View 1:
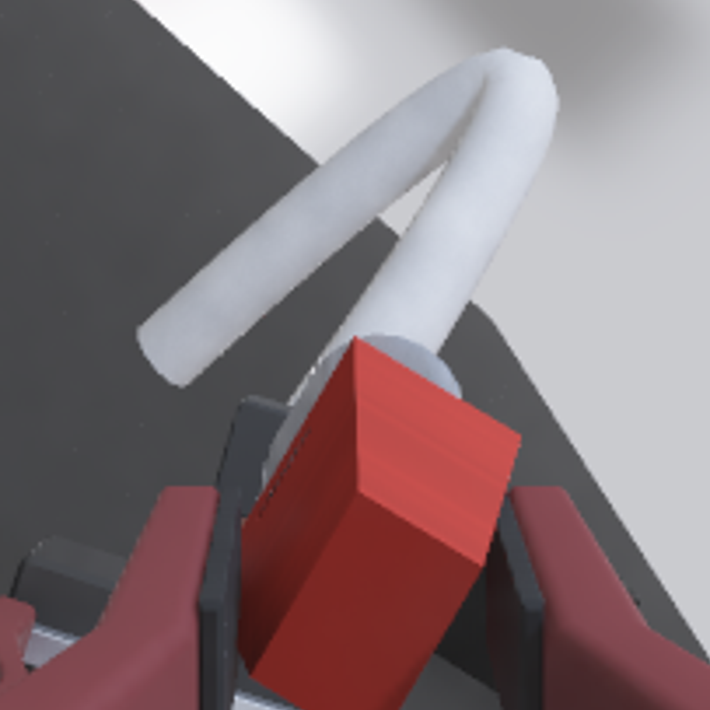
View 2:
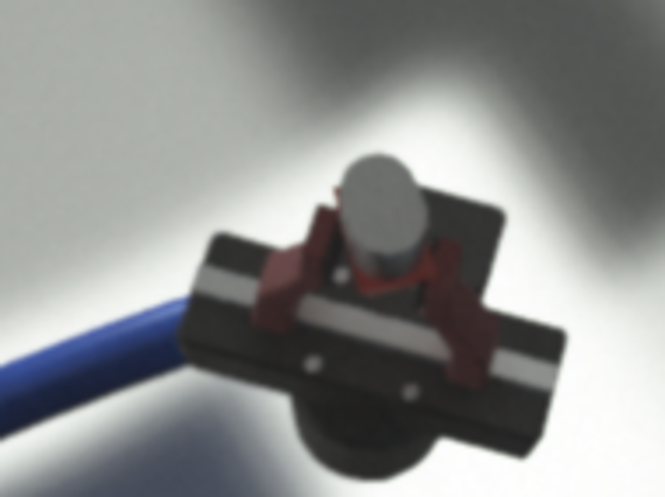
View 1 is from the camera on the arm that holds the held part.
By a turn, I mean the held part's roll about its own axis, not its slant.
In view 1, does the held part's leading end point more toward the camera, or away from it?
away
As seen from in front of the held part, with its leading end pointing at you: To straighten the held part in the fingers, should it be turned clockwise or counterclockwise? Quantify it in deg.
clockwise, 30°
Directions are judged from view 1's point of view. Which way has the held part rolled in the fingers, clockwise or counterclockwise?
clockwise
